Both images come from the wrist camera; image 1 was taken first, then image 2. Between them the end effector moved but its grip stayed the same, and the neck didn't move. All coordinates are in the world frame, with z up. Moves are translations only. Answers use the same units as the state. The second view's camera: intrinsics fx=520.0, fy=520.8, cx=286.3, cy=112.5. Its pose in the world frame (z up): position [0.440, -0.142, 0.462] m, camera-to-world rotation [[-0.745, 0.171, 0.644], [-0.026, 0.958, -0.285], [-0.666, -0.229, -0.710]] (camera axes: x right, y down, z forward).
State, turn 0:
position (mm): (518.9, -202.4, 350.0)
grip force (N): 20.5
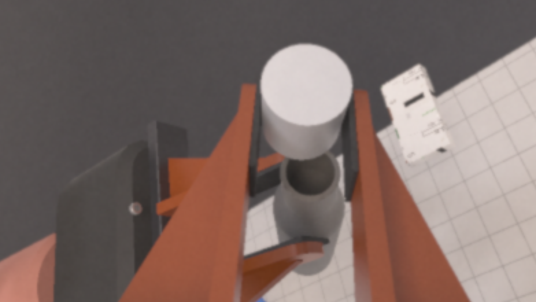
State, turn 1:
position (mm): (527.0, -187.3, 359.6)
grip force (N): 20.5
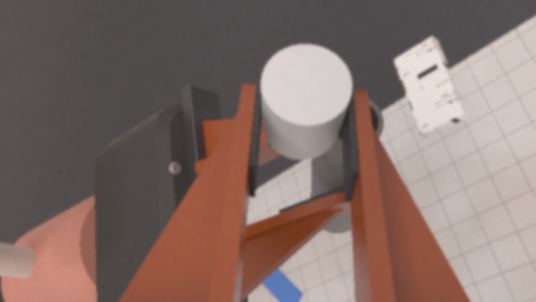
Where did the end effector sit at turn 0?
(518.9, -202.4, 350.0)

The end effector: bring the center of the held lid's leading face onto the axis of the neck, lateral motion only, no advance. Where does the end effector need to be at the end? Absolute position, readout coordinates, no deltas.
(515.2, -188.8, 349.6)

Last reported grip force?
20.5 N
